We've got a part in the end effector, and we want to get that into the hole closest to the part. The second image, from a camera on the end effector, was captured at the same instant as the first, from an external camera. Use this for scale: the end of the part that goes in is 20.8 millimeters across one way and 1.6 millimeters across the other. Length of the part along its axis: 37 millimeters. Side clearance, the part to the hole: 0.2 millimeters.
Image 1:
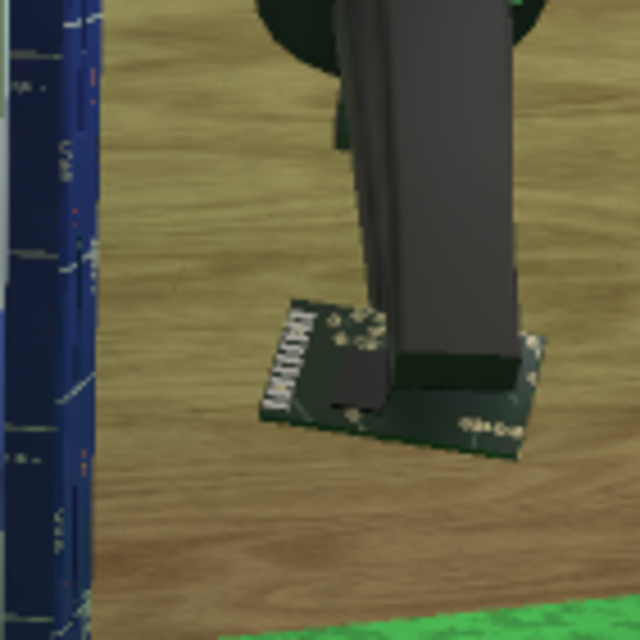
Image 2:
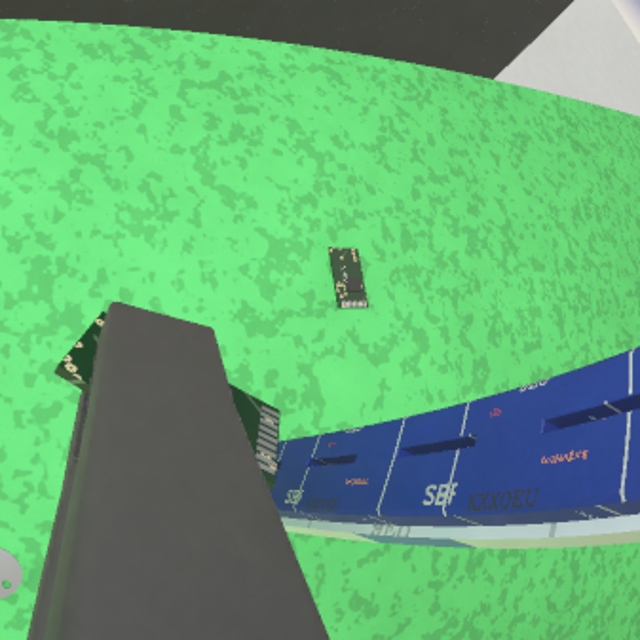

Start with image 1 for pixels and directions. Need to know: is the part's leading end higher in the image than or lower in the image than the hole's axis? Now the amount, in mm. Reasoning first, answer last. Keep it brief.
Tip at [275, 358], hole at [78, 310]
Gap along the axis ≈ 26.5 mm
Pushed straight in, it lands at [92, 347]
Its miss has a component of 36.2 px toward the bottom of the picture
Scale that way ≈ 7.07 px/mm
Offset = 36.2 / 7.07 = 5.1 mm
Answer: lower, 5.1 mm
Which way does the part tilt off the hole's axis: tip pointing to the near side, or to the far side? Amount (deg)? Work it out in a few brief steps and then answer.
If it were straight, the part would be seen about 81° from end-on
It's seen about 79° from end-on
Its tail end leans 81 - 79 = 2° to the near side, so its tip points to the far side
Answer: far side, 2 degrees
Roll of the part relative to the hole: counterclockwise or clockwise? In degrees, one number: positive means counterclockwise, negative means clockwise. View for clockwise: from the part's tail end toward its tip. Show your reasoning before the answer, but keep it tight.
Across its tip, its midline runs from [257, 417] to [292, 301]
Matched to the hole, that would run from [267, 429] to [283, 286]
So it's rolled about 48° clockwise
Answer: -48
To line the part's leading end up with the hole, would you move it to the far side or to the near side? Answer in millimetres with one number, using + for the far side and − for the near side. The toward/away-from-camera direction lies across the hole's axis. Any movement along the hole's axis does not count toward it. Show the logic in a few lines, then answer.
Image 1: tip at [275, 358], hole at [78, 310]
Image 2: tip at [276, 447], hole at [433, 447]
Let g be the gap along the axis, d the offset away from image 1's camera, and s the offset downward in image 1
s ≈ 5.1 mm
In image 1 it looks 28.2 mm out along the axis: 0.98 g + 0.22 d = 28.2
In image 2 it looks 11.3 mm across the axis (down is positive): 0.98 d + 0.17 s = 11.3
Solving: g = 26.4 mm, d = 10.6 mm
Answer: -10.6
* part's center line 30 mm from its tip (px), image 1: [483, 391]
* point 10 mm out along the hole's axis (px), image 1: [148, 314]
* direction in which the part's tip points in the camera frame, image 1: [-0.97, -0.15, 0.20]
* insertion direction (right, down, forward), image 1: [-0.99, -0.05, 0.16]
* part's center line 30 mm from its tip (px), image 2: [117, 361]
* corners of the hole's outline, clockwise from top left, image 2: [398, 448], [476, 434], [473, 445], [395, 457]
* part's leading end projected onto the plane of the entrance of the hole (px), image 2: [395, 497]
